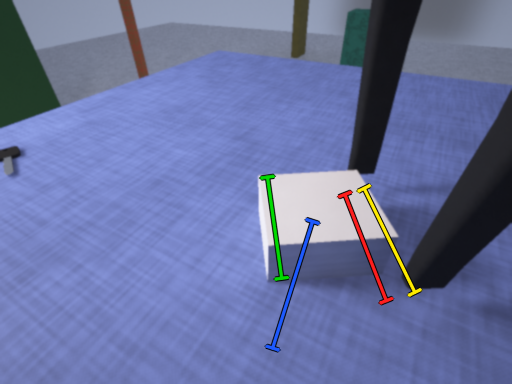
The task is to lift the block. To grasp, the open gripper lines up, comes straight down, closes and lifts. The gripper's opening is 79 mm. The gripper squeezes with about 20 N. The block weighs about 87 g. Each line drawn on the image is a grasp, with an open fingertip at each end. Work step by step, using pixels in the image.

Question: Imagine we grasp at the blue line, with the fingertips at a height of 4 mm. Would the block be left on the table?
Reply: Open fingertips: [272, 348] and [312, 221]
Way in: a finger hits the block at [302, 186].
Answer: Yes
